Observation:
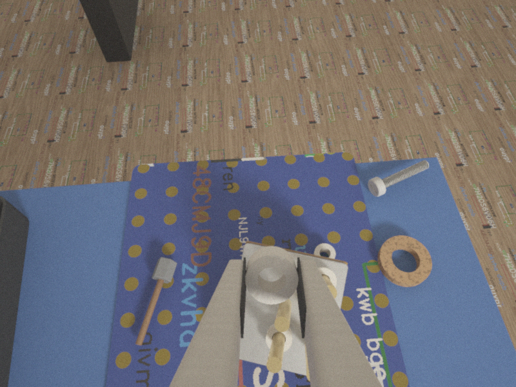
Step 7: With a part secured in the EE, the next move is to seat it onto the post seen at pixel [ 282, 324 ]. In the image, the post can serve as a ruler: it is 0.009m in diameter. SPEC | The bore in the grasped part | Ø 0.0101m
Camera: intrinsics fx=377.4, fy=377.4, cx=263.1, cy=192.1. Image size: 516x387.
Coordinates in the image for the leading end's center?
[271, 269]

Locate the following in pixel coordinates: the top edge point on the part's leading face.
[271, 245]

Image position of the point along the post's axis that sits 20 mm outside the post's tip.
[280, 333]

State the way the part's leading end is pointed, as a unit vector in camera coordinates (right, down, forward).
[0.00, -0.21, 0.98]

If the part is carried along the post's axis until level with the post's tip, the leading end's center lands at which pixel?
[280, 256]

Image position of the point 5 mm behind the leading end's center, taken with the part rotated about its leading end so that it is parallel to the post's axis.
[270, 270]

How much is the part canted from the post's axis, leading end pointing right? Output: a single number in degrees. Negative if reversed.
-5.0

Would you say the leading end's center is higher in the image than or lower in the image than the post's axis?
higher

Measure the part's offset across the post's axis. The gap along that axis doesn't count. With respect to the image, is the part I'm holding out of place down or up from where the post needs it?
up

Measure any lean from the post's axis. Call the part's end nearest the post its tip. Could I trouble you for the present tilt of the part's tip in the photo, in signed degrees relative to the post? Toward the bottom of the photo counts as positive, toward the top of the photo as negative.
-18.0°

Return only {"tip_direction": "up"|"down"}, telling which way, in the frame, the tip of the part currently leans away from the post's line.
{"tip_direction": "up"}
